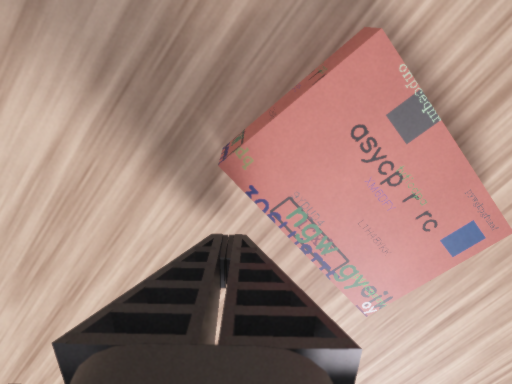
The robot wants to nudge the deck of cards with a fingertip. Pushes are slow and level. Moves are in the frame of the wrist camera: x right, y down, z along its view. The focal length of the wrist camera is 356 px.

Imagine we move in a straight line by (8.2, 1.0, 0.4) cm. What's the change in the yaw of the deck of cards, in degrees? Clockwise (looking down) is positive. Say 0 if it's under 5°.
-33
